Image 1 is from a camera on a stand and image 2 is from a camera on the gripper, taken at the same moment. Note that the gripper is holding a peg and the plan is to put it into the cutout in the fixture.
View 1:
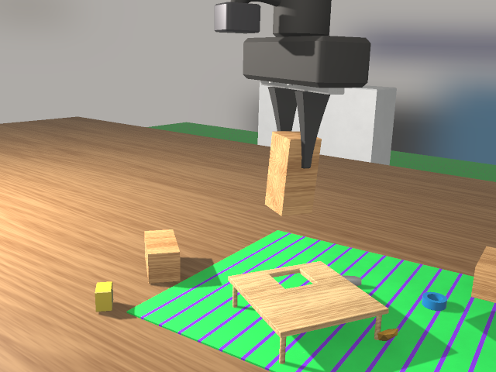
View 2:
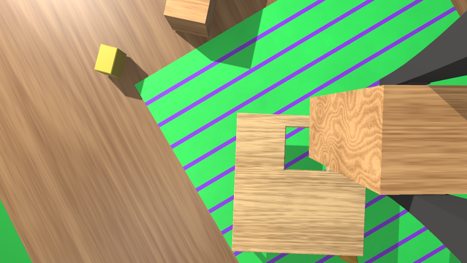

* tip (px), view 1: x=288, y=208
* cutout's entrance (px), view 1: x=292, y=278
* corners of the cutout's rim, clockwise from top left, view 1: x=269, y=273, x=299, y=268, x=317, y=282, x=285, y=288
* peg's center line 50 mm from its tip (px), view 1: x=293, y=160
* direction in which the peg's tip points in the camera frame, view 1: [-0.09, 0.96, 0.28]
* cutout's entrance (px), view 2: x=307, y=149
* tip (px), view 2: x=338, y=127
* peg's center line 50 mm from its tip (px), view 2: x=389, y=134
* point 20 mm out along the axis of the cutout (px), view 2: x=313, y=151
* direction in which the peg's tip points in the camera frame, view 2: [-0.04, -0.06, 1.00]
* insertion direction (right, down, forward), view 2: [0.00, 0.00, 1.00]
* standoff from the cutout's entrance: 67.2 mm
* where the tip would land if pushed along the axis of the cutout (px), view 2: x=308, y=128
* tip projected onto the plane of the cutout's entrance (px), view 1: x=285, y=271
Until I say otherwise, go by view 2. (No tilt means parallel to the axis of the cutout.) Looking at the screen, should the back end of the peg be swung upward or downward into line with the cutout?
upward
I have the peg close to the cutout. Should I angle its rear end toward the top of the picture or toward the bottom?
Top
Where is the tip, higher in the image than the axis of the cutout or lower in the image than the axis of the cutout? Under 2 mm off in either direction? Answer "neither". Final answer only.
higher
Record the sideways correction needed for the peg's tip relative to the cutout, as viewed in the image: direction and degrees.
Right, 2.1°
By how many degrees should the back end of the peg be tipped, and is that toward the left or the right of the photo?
2.1°, toward the left.
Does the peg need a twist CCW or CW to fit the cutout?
It needs a 2.3° twist CW.
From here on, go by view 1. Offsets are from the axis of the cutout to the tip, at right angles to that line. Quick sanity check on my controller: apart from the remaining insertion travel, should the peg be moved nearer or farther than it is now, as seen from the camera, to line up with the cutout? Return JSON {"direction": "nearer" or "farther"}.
{"direction": "nearer"}
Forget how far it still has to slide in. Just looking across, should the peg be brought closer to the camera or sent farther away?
closer
